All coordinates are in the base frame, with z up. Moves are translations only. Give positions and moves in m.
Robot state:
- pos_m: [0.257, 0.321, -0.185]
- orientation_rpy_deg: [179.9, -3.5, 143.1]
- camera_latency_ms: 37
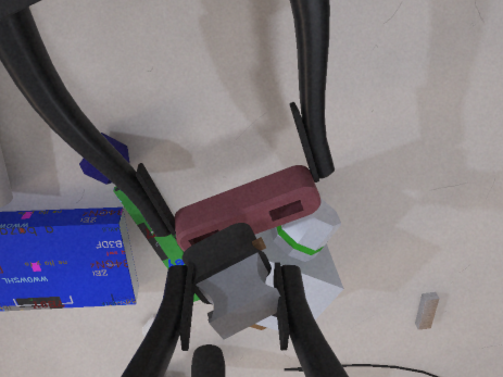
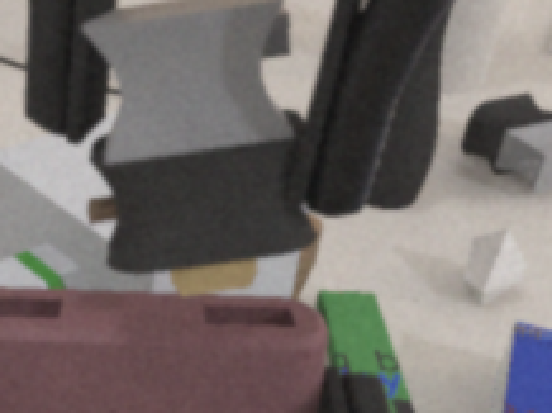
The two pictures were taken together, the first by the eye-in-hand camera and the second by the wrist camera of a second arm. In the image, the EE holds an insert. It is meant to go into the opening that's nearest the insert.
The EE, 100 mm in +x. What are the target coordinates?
[0.357, 0.321, -0.185]
